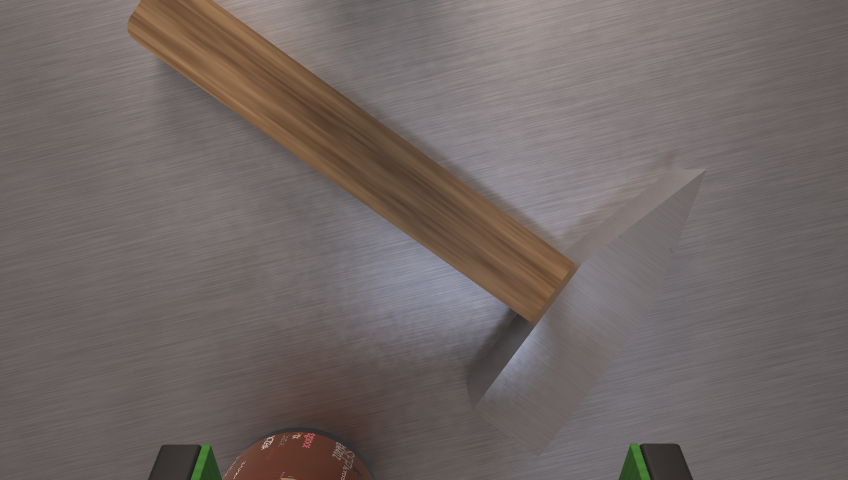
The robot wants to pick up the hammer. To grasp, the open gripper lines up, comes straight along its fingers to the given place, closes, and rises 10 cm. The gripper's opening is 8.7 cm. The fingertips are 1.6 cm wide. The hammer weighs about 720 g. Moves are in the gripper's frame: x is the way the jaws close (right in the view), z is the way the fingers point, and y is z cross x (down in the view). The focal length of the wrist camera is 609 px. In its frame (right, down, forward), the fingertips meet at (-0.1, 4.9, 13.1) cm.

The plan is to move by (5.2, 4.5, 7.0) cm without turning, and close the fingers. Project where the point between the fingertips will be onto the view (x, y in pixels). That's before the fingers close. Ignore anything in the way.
(568, 364)

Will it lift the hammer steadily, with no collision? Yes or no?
No
